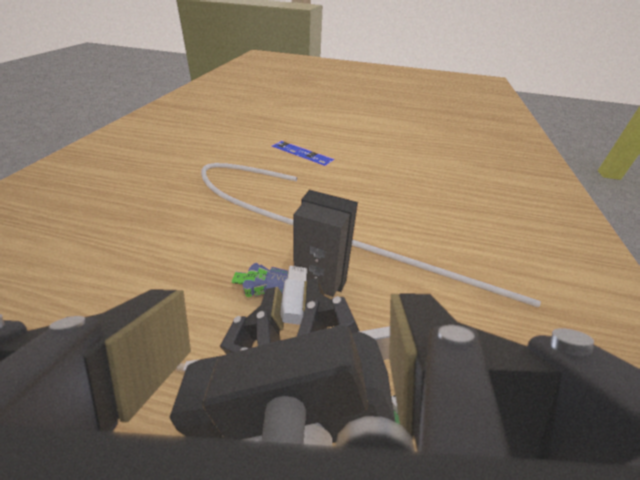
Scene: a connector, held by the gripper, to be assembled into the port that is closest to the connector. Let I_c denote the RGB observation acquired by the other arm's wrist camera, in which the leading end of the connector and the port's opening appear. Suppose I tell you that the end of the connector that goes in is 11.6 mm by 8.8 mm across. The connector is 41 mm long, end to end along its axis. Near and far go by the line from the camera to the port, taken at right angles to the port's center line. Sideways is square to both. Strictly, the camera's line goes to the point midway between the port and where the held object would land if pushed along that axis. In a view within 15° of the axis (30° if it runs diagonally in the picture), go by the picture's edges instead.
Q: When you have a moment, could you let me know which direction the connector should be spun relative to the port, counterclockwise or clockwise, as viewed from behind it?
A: Counterclockwise

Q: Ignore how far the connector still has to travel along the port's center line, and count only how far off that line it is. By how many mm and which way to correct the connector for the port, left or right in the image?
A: 5.2 mm right

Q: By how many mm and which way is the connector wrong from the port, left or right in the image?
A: 5.2 mm left

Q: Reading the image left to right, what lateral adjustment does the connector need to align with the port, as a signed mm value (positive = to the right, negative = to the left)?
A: +5.2 mm

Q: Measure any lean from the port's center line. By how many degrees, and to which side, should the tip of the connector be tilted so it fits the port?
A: 19° to the right
